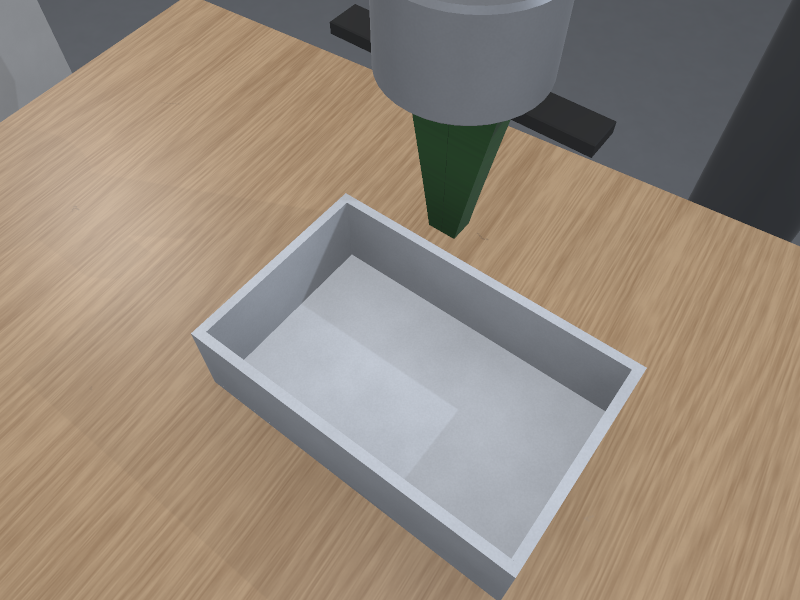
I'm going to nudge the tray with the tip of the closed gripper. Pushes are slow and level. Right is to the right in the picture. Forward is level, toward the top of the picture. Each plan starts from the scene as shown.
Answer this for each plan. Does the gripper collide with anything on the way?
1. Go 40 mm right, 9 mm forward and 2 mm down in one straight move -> No.
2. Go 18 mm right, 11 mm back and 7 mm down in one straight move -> No.
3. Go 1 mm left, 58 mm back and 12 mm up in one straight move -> Yes.
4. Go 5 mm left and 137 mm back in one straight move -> Yes.
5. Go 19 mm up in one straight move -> No.
